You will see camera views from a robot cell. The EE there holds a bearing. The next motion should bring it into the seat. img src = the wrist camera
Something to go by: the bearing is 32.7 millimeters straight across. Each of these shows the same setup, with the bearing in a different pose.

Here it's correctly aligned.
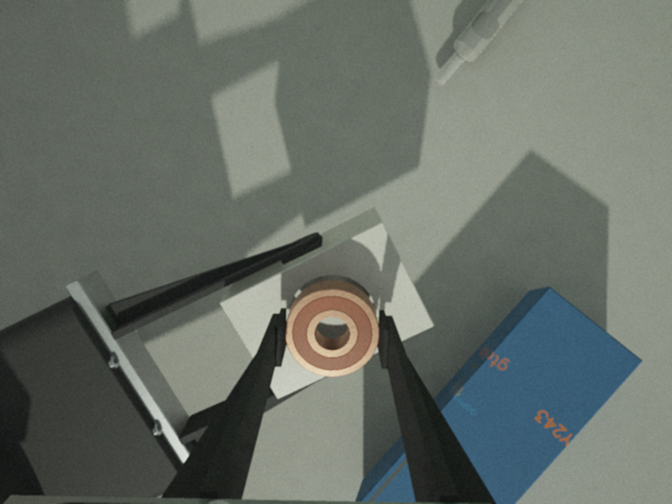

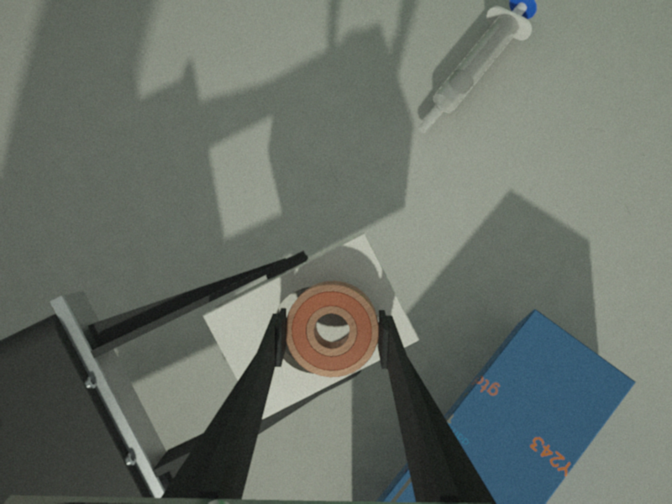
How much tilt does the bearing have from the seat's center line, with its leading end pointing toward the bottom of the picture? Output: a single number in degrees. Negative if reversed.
0
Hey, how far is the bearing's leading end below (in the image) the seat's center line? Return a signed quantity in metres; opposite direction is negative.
-0.003
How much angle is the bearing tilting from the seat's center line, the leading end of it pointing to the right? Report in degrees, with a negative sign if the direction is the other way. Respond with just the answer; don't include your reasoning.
3

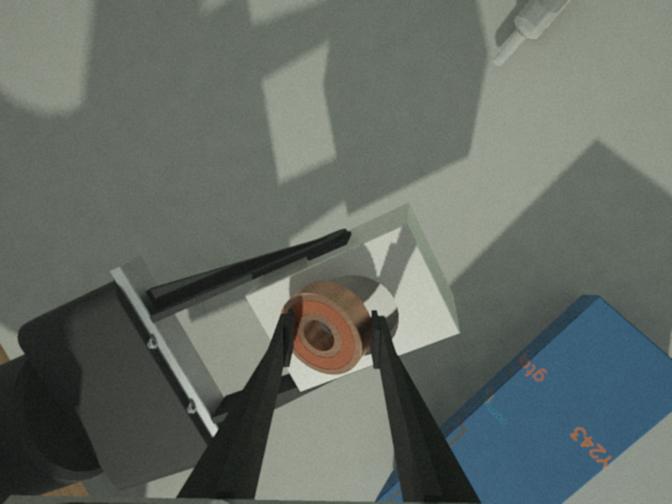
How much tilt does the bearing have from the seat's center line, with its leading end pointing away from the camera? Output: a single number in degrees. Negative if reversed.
-13
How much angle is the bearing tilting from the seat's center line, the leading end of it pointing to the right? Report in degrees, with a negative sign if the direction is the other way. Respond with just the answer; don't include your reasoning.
15

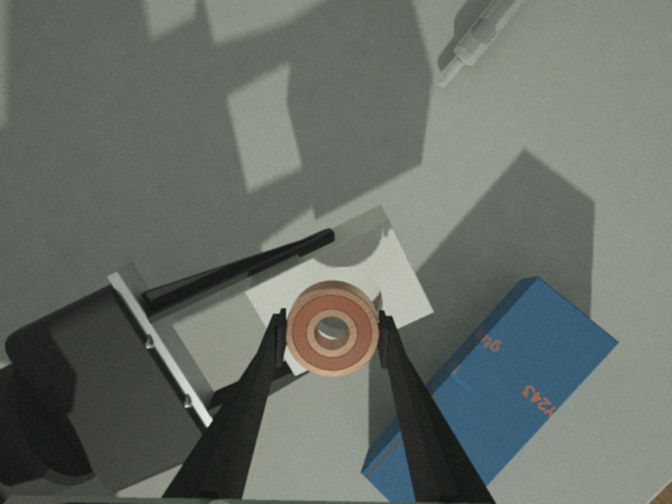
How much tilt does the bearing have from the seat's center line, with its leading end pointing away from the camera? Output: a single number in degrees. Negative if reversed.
4
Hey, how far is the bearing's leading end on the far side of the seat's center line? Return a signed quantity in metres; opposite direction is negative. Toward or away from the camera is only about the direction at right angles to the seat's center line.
-0.004
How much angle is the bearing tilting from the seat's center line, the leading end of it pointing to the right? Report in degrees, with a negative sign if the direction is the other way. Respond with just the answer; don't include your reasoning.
2
